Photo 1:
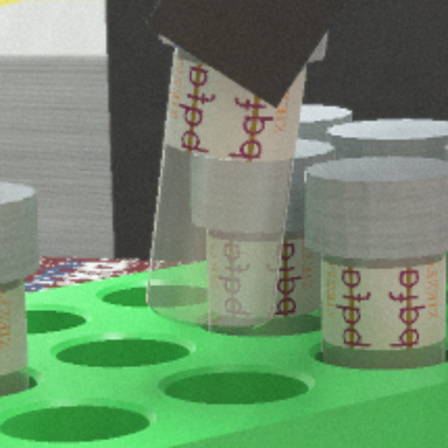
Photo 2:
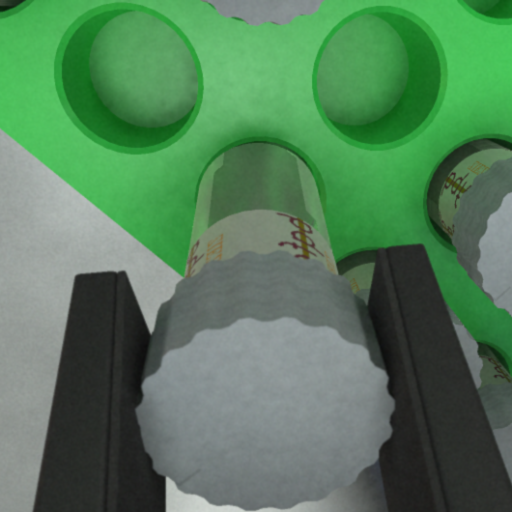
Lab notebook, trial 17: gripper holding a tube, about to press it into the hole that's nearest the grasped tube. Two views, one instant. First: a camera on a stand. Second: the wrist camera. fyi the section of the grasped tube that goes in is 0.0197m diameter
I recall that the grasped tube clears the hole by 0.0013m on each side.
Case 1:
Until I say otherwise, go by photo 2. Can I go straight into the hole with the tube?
No. Swing the tube's rear end 8.5° toward the top of the picture, pivoting on its tip. Shift the tube 3.9 mm toward the bottom of the picture. Then push it straight in.
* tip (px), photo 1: (208, 313)
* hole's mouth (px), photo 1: (236, 383)
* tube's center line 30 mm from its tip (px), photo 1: (232, 121)
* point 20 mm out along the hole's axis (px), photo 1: (233, 257)
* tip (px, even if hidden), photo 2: (258, 198)
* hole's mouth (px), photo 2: (261, 203)
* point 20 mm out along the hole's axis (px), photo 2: (267, 237)
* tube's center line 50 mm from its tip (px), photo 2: (266, 399)
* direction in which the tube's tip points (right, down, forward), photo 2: [-0.10, -0.52, 0.85]
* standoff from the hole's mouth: 11.4 mm
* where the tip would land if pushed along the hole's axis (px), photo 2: (256, 182)
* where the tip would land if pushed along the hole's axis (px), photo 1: (210, 384)
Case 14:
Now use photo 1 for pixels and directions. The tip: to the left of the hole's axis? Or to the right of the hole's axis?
left
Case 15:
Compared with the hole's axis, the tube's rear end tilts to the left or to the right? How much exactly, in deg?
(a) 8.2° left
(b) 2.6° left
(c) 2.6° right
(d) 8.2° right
d
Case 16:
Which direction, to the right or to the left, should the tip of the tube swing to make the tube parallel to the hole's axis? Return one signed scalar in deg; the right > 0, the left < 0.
+8.2
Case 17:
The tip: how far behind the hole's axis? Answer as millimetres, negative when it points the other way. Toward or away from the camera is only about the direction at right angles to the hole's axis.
-0.4
